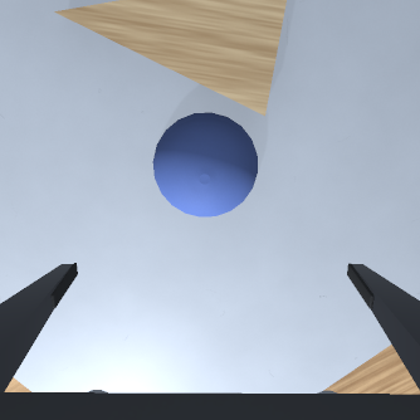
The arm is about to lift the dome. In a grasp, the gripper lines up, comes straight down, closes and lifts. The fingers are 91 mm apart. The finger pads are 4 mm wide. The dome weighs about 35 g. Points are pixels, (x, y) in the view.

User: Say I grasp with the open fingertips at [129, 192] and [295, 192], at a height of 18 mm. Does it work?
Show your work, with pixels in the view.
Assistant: Way in: clear.
The fingers overlap it by 11 mm from their tips.
They meet a corner or a slope.
That's too steep for friction to hold.
Answer: No.
